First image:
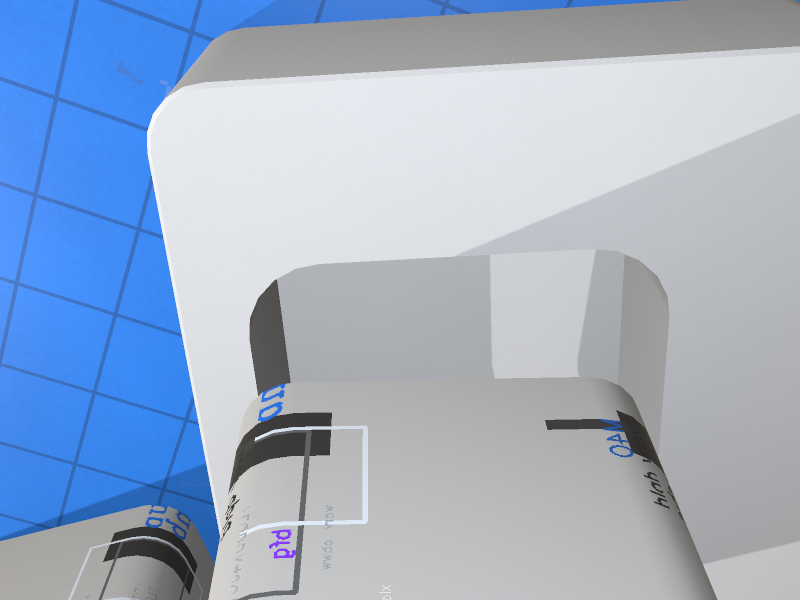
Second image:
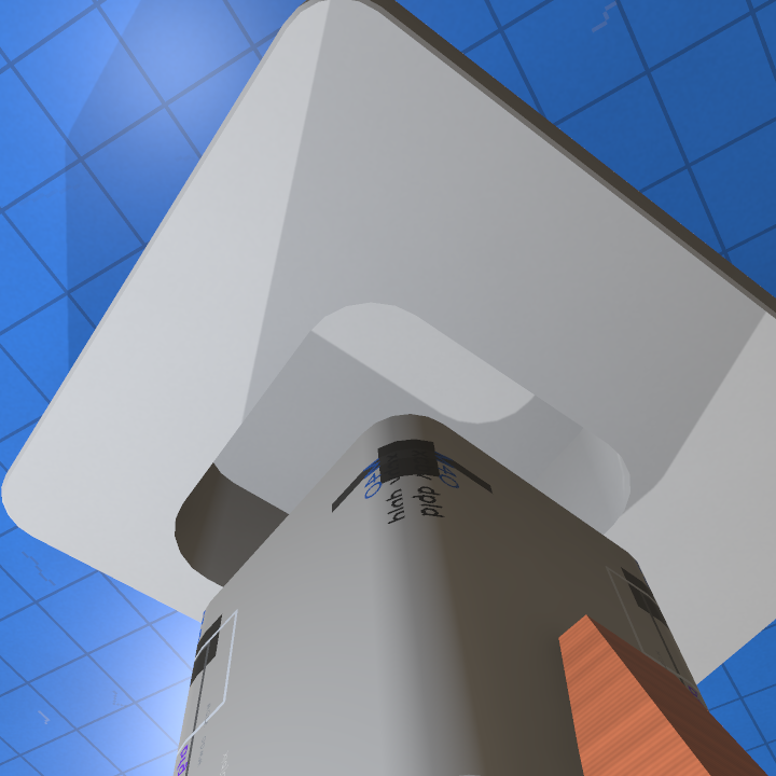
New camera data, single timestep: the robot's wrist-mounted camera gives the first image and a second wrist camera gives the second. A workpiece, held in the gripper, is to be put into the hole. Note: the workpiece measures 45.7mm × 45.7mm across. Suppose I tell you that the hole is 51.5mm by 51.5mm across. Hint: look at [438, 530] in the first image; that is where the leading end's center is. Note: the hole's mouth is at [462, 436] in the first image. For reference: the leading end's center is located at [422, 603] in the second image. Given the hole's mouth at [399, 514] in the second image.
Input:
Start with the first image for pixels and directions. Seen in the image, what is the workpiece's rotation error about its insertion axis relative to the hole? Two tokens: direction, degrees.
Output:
clockwise 3
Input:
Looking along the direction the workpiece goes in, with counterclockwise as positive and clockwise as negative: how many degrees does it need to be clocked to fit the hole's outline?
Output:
3°
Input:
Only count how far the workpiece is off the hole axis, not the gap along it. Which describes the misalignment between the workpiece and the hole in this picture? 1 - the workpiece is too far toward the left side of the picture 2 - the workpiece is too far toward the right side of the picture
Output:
1
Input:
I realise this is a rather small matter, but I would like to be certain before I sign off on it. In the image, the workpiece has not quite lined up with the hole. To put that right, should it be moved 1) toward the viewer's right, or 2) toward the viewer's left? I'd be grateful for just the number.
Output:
1
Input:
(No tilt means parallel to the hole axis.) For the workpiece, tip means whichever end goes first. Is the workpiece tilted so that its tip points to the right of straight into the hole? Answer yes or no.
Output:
no
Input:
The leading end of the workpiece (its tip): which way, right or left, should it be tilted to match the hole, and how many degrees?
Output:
Right, 2°
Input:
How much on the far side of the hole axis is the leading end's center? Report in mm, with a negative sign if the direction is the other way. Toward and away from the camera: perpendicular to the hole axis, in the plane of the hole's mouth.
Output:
+6.2
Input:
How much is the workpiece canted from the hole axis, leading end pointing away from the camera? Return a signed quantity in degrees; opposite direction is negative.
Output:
-3
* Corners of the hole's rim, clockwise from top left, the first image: [238, 268], [675, 244], [649, 576], [288, 592]
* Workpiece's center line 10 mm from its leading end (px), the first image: [443, 592]
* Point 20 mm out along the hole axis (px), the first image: [472, 541]
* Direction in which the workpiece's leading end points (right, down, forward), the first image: [-0.03, -0.50, 0.87]
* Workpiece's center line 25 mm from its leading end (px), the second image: [443, 760]
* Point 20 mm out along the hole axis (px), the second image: [401, 612]
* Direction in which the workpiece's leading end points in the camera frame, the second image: [-0.06, -0.46, 0.89]
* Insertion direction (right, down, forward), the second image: [0.00, -0.46, 0.89]
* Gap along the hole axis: 10.7 mm
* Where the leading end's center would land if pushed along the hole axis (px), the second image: [419, 552]
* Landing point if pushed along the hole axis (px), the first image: [435, 476]
